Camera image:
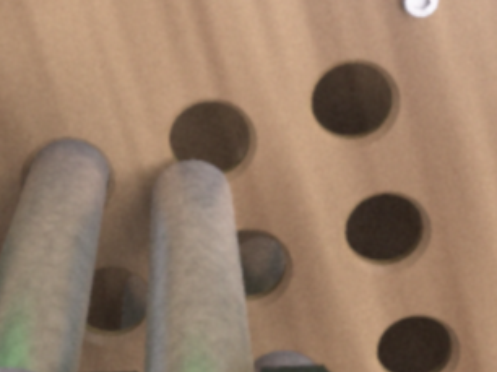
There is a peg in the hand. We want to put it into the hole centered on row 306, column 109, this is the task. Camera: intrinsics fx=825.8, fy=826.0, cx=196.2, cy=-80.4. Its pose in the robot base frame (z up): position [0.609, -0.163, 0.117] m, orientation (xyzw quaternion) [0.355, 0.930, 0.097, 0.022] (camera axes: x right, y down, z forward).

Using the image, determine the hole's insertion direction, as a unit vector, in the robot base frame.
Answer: [0.00, 0.00, -1.00]
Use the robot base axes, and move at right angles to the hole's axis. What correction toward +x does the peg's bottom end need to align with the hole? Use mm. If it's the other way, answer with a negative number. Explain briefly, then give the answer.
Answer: Move to the right ≈ -9.1 mm, along [-0.71, 0.70, 0.00]
Move away from the viewer ≈ 15.6 mm, along [0.70, 0.71, 0.00]
x: -9.1 × -0.71 + 15.6 × 0.7 = 17.4 mm
So: 17.4
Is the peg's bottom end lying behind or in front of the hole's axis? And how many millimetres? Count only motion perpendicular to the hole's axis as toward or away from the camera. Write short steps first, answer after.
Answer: Tip at [191, 196], hole at [109, 306]
Gap along the axis ≈ 1.3 mm
Pushed straight in, it lands at [191, 190]
Its miss has a component of 117.7 px toward the viewer
Scale that way ≈ 7.56 px/mm
Offset = 117.7 / 7.56 = 15.6 mm
So: in front, 15.6 mm
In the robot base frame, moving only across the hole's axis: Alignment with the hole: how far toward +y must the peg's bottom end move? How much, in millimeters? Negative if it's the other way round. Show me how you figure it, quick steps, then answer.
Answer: Move to the right ≈ -9.1 mm, along [-0.71, 0.70, 0.00]
Move away from the viewer ≈ 15.6 mm, along [0.70, 0.71, 0.00]
y: -9.1 × 0.7 + 15.6 × 0.71 = 4.7 mm
So: 4.7
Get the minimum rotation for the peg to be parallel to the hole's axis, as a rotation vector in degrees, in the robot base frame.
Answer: [0, 0, 0]
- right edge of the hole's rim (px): [149, 307]
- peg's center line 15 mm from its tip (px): [194, 276]
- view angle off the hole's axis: 37°
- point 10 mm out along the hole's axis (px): [103, 366]
